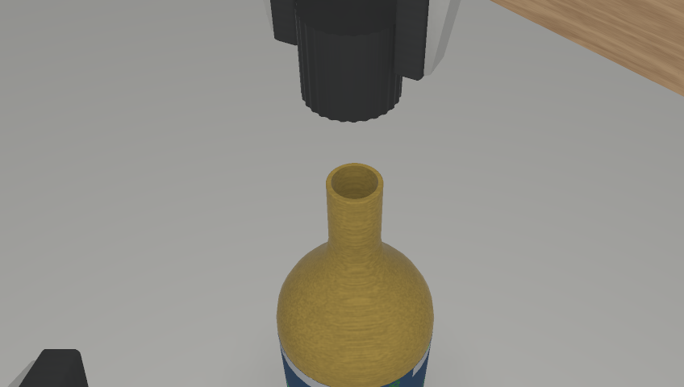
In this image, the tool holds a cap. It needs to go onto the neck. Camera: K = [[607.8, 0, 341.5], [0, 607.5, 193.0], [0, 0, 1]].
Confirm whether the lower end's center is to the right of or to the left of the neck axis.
Left

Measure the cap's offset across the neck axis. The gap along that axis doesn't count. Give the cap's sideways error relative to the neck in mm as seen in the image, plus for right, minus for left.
-1 mm

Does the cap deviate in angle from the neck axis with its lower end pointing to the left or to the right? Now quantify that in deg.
0 degrees

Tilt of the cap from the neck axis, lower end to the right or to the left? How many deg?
0 degrees

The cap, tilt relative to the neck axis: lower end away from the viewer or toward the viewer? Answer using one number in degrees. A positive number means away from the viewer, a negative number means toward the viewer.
0
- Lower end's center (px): [351, 90]
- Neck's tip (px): [354, 181]
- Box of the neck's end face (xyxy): [325, 162, 383, 202]
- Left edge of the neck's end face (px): [325, 182]
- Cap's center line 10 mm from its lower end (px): [351, 45]
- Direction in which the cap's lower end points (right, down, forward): [0.01, 0.69, 0.72]
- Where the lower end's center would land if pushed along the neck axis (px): [351, 182]
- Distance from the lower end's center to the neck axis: 1 mm
